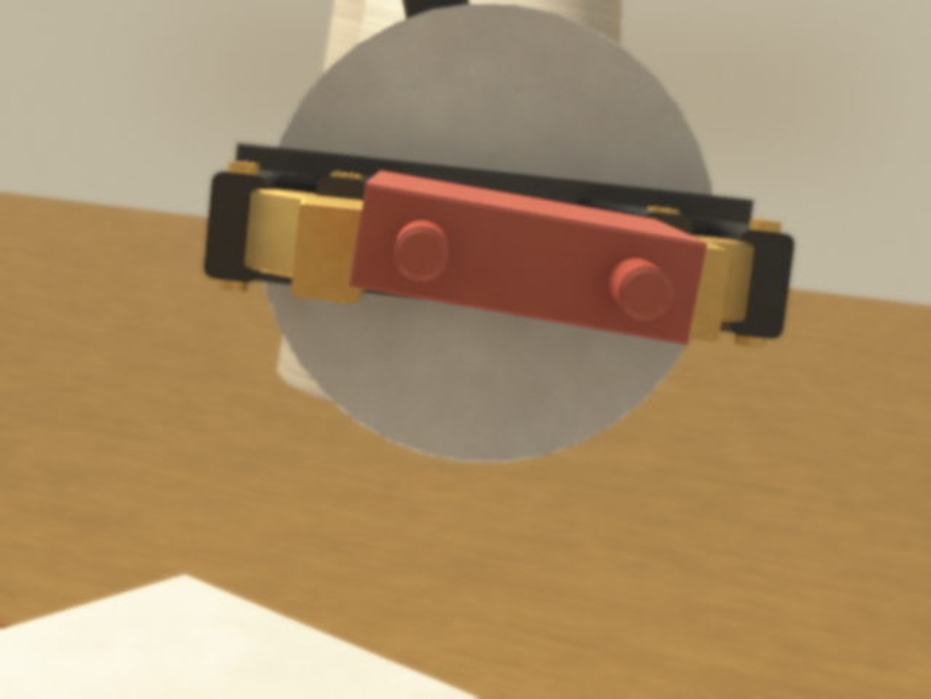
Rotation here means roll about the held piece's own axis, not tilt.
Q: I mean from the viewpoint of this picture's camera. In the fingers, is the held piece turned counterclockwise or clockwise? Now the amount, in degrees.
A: Clockwise, 3.8°
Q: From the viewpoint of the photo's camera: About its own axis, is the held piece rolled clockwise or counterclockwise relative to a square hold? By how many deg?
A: Clockwise, 3.8°
